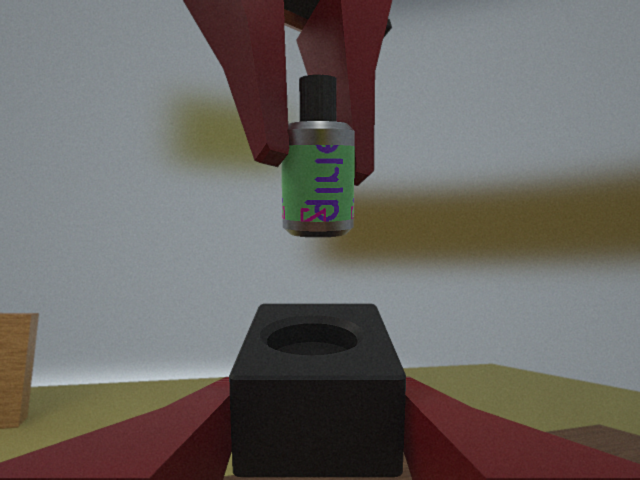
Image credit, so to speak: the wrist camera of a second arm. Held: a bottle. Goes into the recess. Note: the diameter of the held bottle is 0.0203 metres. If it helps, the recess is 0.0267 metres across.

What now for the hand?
It's lined up and straight, so slide it straight in.
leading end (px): [317, 233]
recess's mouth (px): [312, 333]
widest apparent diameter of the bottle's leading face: 57 px
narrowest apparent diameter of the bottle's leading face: 8 px
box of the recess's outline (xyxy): [266, 317, 357, 351]
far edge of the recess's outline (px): [312, 317]
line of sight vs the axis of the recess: 68°
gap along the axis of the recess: 29.6 mm
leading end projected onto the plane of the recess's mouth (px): [317, 331]
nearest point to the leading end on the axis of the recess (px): [311, 233]
